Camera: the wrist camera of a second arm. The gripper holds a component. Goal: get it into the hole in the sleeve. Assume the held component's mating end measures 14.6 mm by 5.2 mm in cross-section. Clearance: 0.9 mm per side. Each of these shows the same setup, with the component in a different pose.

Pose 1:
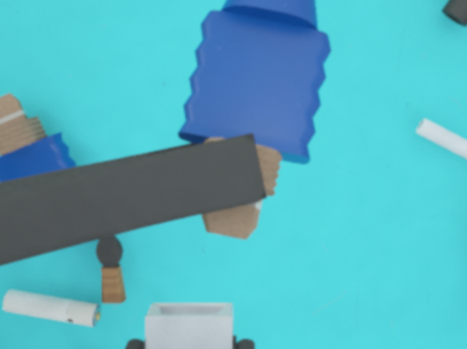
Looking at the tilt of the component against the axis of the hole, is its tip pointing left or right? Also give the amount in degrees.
Left, 12 degrees
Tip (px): (226, 235)
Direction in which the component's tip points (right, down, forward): [-0.19, 0.98, -0.09]

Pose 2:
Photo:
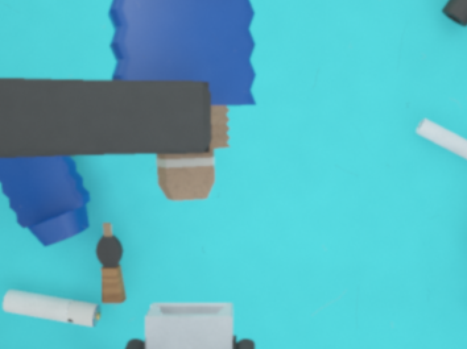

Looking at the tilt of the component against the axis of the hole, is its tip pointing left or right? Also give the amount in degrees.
Right, 1 degree
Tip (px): (189, 199)
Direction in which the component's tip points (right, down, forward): [0.02, 0.99, 0.16]

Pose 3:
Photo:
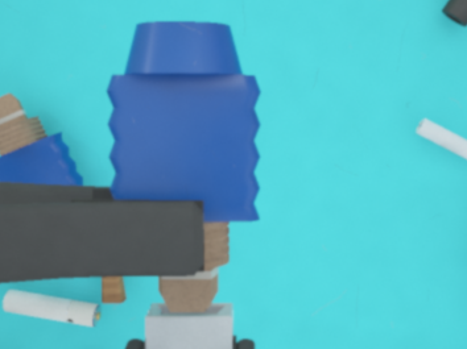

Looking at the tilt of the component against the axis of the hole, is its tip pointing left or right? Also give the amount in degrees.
0 degrees
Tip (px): (187, 309)
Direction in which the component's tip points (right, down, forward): [0.00, 0.98, 0.17]

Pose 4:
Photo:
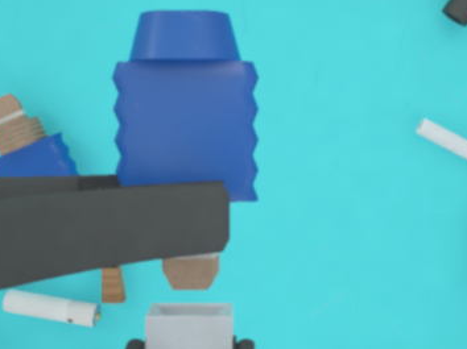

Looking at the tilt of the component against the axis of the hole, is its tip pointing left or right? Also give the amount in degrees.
0 degrees
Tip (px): (190, 288)
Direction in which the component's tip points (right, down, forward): [0.00, 0.99, 0.16]

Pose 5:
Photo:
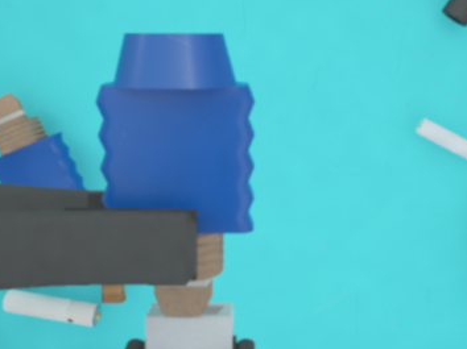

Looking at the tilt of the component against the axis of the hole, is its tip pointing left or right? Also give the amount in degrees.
Right, 1 degree
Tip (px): (183, 313)
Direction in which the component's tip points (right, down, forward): [0.00, 0.96, 0.29]

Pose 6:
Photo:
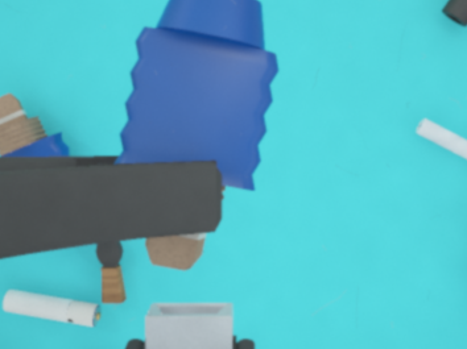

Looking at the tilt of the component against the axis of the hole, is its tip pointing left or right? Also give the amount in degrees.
Left, 11 degrees
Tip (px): (169, 266)
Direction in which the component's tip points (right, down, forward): [-0.19, 0.97, 0.11]

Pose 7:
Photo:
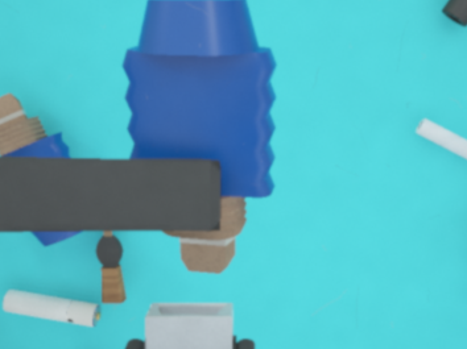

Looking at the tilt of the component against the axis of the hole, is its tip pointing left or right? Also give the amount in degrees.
Right, 1 degree
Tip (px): (205, 269)
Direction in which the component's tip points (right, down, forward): [0.00, 0.93, 0.37]

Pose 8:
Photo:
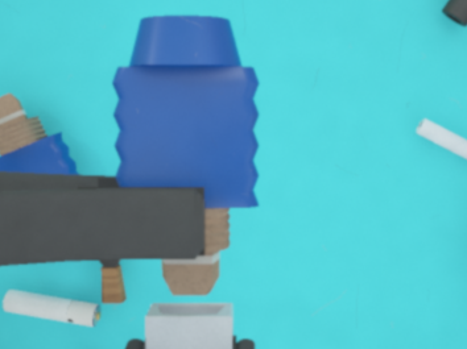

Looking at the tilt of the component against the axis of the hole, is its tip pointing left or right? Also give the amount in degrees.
0 degrees
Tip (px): (190, 293)
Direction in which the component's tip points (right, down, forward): [0.00, 0.99, 0.16]
